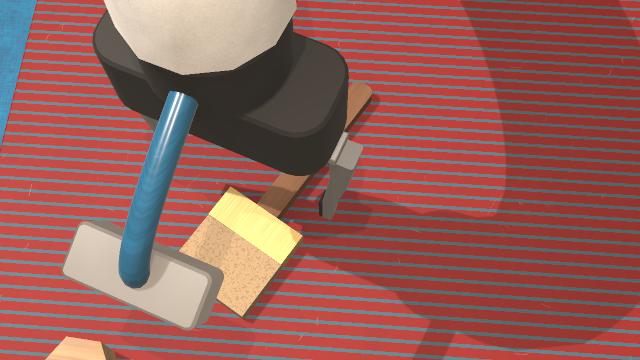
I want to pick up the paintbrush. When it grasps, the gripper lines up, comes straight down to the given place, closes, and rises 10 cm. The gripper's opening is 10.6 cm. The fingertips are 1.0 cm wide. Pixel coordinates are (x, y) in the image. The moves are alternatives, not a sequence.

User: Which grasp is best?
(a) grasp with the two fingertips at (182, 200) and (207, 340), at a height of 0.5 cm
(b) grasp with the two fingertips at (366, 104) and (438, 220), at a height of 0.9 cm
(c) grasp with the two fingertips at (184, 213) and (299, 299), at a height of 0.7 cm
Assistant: (c)

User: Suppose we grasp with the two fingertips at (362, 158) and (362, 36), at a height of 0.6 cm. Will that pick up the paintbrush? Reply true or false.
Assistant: false

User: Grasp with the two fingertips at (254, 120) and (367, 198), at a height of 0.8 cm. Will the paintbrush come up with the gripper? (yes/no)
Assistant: yes
